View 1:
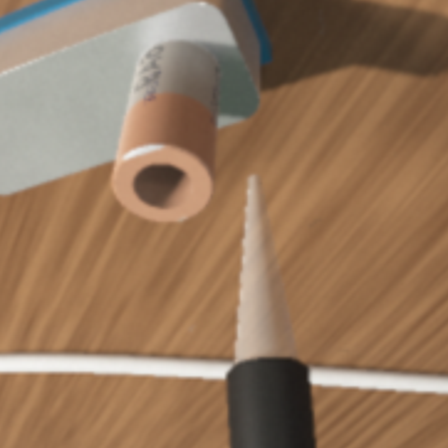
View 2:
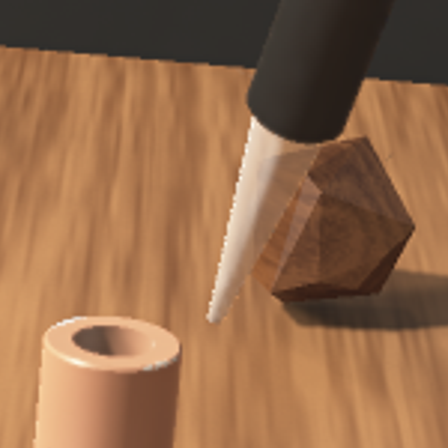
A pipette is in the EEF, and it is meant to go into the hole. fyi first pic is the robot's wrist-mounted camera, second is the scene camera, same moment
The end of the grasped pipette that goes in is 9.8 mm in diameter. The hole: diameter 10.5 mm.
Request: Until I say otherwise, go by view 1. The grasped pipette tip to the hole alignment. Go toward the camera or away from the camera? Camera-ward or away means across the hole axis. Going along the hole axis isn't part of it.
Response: away
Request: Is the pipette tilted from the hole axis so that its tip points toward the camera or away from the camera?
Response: toward
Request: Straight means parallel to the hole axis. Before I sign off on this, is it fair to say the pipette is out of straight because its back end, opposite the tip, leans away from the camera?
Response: Yes
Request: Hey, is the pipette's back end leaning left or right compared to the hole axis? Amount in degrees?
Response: right, 5°
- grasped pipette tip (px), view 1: (254, 177)
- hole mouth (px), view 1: (162, 186)
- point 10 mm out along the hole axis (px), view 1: (157, 227)
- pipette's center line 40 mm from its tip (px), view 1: (270, 411)
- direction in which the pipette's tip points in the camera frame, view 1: [-0.07, -0.90, 0.42]
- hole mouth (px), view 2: (113, 341)
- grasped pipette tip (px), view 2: (215, 319)
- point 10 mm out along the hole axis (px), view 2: (120, 266)
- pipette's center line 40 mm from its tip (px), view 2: (310, 71)
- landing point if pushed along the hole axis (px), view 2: (214, 322)
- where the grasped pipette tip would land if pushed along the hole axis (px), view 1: (254, 175)
